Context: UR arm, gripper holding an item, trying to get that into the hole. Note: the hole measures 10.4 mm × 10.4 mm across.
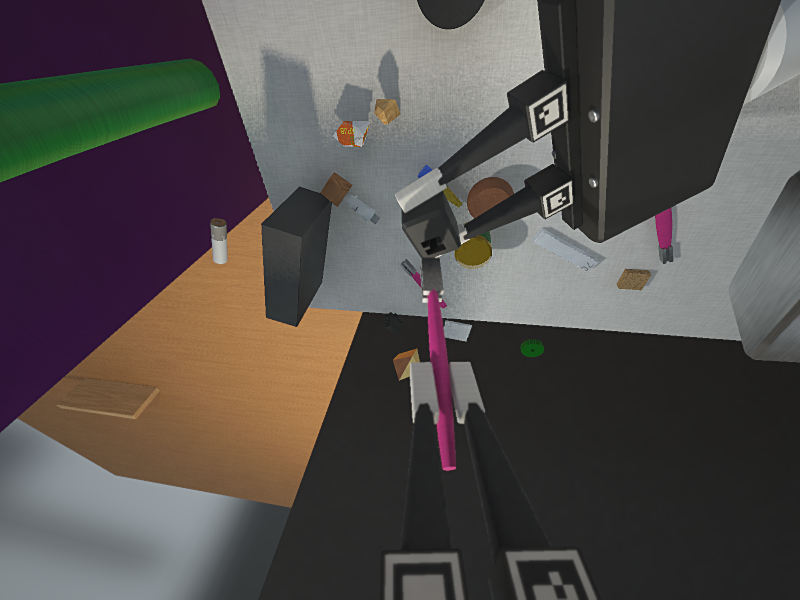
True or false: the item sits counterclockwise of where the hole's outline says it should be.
False.

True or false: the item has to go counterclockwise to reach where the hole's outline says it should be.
True.

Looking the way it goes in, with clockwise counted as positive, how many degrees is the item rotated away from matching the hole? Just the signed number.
+27

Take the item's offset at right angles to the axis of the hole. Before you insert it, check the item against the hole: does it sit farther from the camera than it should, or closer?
Farther

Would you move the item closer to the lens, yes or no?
Yes

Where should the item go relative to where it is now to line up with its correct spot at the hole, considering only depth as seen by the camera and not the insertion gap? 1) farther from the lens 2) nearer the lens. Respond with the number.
2

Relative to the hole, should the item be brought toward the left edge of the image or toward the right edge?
It should be brought toward the right edge.

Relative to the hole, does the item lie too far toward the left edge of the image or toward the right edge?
It lies too far toward the left edge.

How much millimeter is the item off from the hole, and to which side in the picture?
2.9 mm to the left
